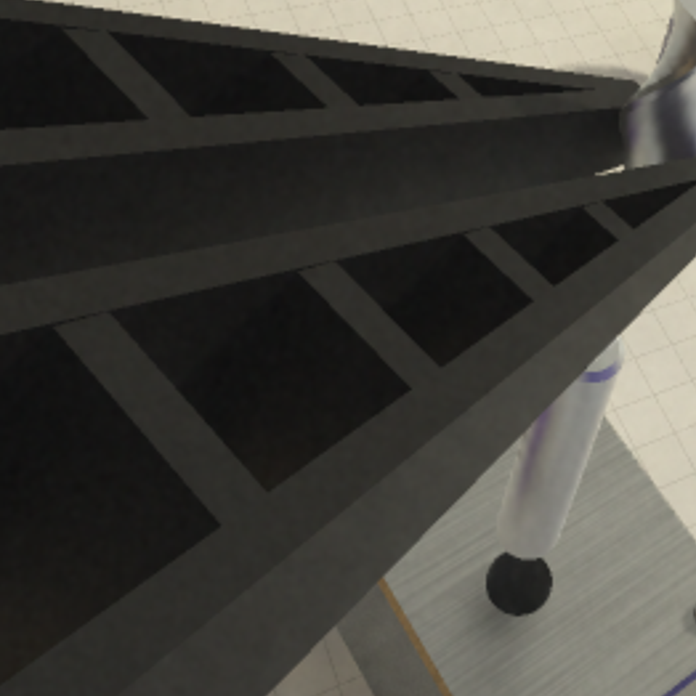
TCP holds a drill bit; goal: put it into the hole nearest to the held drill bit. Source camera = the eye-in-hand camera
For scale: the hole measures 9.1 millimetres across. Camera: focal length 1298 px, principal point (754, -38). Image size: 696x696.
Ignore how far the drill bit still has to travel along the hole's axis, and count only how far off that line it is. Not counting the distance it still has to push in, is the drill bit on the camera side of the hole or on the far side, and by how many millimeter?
On the far side, 1.6 mm.
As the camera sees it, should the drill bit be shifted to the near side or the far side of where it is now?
the near side
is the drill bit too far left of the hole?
yes
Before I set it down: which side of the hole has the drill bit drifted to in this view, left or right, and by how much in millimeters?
Left, 1.1 millimeters
